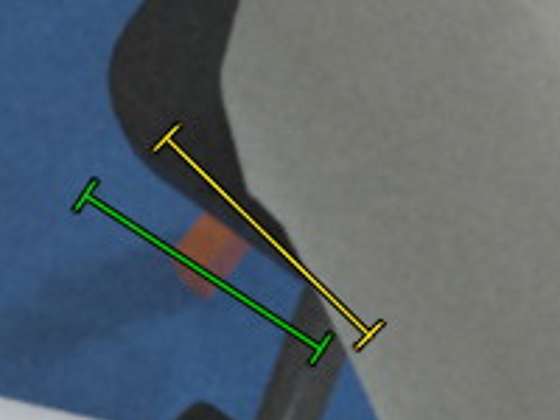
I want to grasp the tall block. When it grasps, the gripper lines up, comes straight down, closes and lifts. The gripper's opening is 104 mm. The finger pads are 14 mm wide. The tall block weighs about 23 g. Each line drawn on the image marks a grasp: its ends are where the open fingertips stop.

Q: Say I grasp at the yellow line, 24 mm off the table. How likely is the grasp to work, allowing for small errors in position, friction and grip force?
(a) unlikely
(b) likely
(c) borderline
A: b
